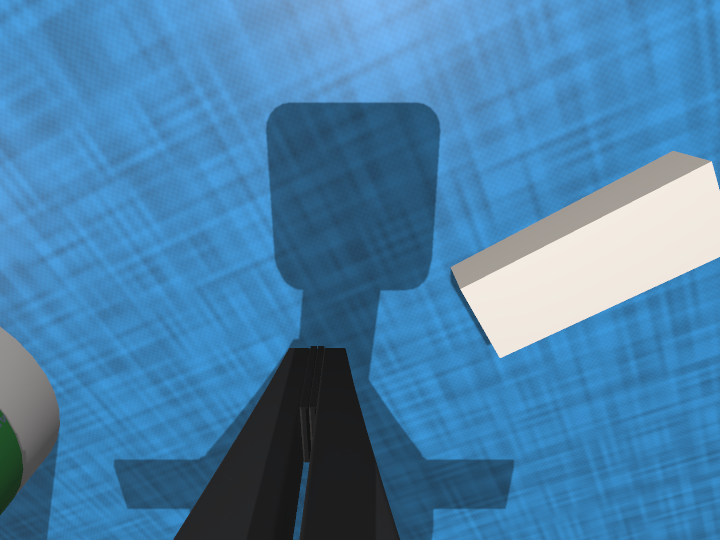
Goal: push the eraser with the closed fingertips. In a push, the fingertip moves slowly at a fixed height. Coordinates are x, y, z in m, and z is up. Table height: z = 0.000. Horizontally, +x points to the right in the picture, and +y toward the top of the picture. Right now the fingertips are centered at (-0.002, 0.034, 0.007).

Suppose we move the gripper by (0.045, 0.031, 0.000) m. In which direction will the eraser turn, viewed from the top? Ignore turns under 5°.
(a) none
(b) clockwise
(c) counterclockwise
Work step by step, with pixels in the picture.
The push goes from (318, 370) to (524, 252).
In the picture, it goes mostly right.
The center of mass is at (582, 259).
The push's line passes above the center of mass.
Pushing right, above the center of mass, turns it clockwise.
Answer: b
